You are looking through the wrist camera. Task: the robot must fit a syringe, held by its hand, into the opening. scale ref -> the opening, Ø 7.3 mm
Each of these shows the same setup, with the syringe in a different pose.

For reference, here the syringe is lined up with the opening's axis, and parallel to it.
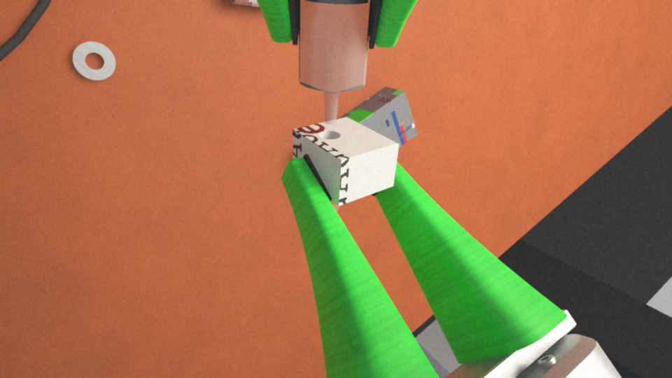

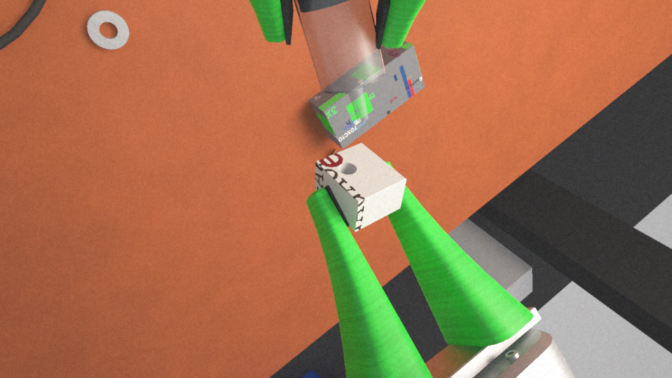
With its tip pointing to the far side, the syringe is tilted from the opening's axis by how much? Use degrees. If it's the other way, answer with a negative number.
-9
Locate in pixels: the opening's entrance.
(347, 168)
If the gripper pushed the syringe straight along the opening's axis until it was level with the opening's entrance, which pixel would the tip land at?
(356, 183)
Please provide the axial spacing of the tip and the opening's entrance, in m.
0.0284

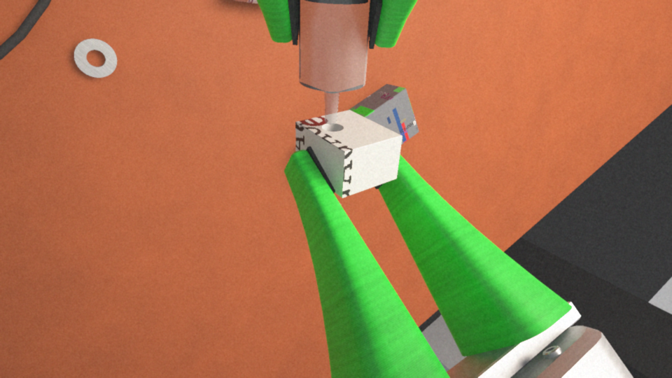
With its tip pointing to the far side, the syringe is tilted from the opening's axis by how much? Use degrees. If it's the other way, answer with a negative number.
0
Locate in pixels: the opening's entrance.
(332, 127)
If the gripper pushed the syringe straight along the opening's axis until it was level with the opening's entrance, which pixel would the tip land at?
(330, 128)
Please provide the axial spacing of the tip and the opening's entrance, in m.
0.0021

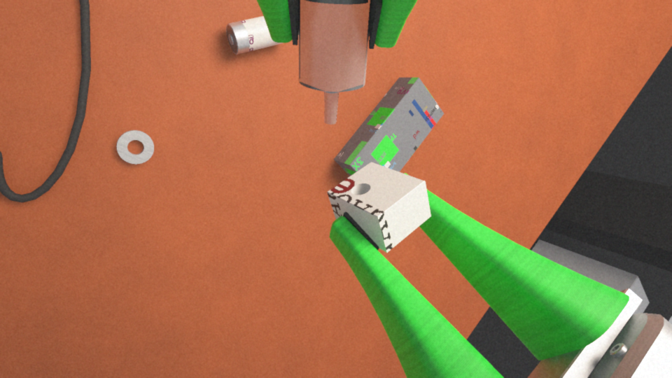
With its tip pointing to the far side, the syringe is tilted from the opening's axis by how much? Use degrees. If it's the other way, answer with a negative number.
0
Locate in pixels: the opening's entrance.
(360, 189)
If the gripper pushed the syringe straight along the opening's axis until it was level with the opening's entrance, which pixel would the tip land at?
(350, 191)
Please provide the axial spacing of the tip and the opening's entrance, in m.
0.0283
